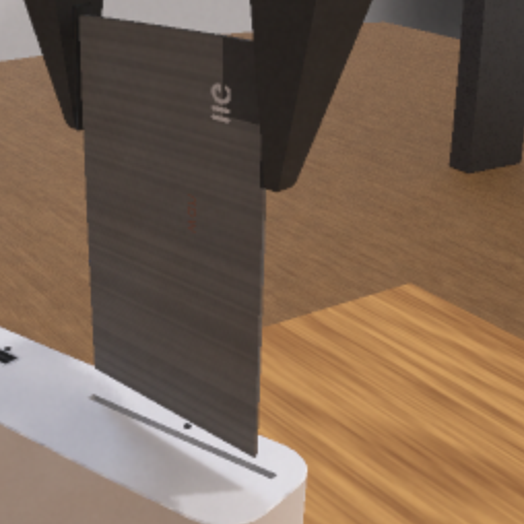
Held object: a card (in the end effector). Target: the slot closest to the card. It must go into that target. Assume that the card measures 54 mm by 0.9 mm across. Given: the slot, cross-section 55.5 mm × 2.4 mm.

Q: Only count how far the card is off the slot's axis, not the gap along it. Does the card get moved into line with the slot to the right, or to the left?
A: right
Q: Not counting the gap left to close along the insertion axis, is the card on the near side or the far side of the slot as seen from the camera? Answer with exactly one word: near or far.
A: near
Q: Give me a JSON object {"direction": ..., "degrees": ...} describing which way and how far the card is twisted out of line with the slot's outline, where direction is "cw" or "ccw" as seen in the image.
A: {"direction": "cw", "degrees": 8.4}
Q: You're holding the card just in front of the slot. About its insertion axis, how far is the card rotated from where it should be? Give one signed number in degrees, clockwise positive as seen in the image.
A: +8.4°
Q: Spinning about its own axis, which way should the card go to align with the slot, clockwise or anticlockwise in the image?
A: It should go anticlockwise.
